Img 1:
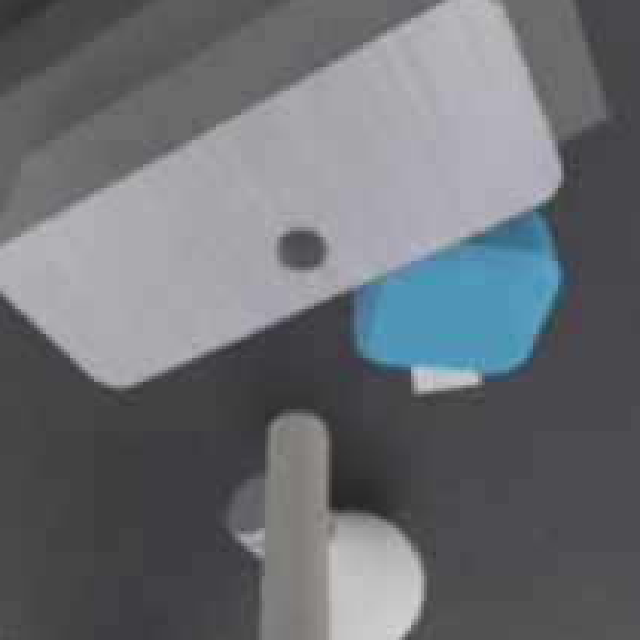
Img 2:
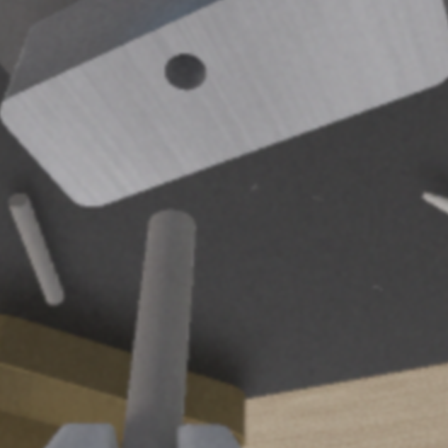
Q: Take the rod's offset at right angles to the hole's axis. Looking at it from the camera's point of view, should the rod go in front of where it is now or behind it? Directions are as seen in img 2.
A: front

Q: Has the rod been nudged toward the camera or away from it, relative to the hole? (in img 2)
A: Away from it

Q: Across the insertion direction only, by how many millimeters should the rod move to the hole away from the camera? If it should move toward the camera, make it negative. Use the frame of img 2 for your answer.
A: -1 mm

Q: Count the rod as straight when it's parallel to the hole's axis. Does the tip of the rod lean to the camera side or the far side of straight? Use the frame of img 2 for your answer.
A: It leans to the camera side, by 1.7°.
